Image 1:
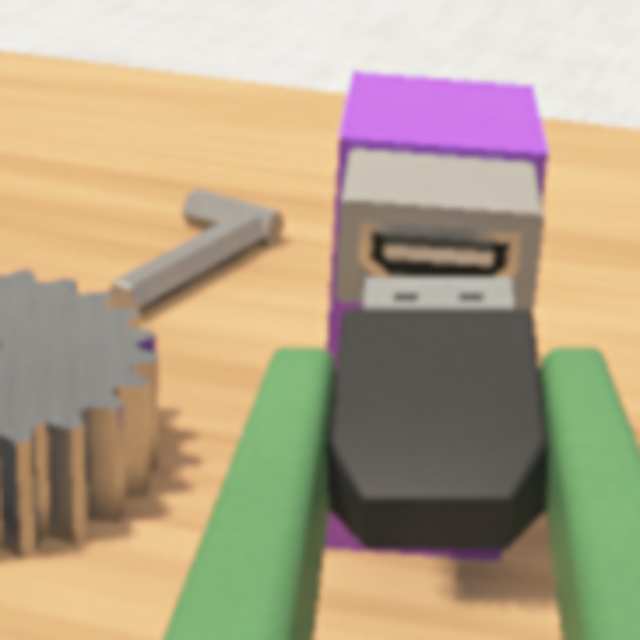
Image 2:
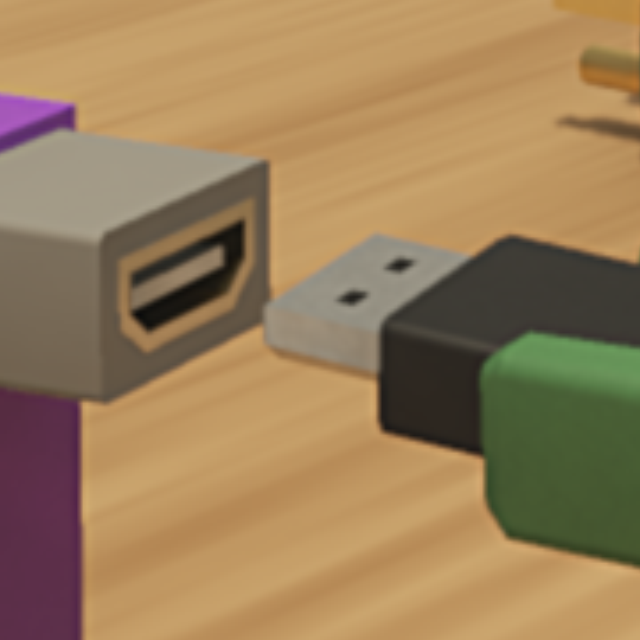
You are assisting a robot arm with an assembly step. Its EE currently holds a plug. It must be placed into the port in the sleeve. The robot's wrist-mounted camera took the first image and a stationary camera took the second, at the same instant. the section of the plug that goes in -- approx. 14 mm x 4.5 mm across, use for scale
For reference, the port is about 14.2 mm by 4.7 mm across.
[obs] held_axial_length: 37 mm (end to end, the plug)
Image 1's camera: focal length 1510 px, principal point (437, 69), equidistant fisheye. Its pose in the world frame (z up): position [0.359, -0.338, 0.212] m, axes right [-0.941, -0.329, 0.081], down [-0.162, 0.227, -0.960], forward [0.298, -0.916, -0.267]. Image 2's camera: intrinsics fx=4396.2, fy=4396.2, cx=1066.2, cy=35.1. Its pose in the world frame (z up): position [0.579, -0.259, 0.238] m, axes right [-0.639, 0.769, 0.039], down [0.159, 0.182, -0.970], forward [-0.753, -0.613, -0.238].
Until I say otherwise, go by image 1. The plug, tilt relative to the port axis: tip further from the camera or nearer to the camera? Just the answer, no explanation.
nearer
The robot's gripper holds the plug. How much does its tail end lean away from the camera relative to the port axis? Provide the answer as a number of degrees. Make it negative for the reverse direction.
+5
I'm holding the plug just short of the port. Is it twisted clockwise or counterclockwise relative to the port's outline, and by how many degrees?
Counterclockwise, 5 degrees.
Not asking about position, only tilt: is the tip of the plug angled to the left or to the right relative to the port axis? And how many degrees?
0°
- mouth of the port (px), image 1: (438, 258)
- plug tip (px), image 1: (438, 296)
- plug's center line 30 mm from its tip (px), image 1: (437, 475)
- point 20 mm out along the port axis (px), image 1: (439, 343)
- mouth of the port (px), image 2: (188, 278)
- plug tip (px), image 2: (317, 299)
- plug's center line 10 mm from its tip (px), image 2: (454, 332)
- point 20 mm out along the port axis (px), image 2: (461, 322)
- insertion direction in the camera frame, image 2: [-0.94, -0.12, 0.33]
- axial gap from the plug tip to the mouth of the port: 10 mm
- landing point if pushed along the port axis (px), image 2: (188, 279)
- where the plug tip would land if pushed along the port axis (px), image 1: (438, 258)
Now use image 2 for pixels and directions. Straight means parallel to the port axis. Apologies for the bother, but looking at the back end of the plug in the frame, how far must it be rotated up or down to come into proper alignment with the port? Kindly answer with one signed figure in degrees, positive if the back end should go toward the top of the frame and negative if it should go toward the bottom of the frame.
+4°
